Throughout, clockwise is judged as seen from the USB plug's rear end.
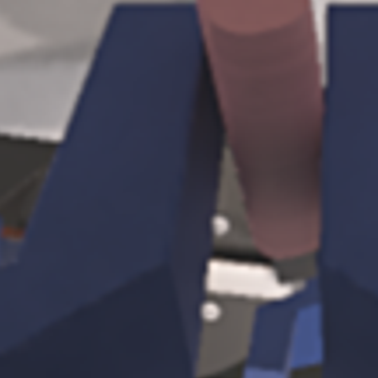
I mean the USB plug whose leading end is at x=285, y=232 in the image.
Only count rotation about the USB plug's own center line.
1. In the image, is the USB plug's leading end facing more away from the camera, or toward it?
away

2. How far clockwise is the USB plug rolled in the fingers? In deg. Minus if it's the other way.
-16
